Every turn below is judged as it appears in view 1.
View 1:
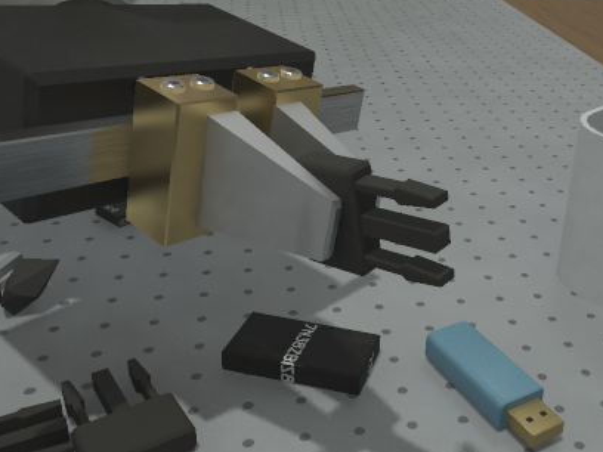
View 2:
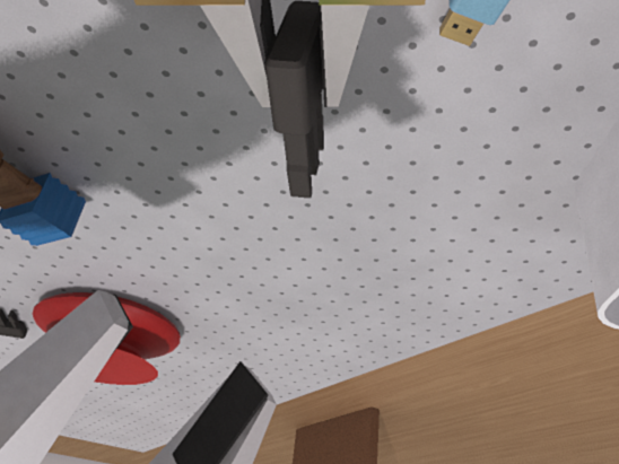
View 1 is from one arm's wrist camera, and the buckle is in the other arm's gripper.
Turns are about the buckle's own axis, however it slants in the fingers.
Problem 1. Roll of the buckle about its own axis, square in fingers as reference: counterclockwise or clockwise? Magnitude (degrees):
9° counterclockwise
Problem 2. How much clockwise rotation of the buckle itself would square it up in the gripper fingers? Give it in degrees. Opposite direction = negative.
9
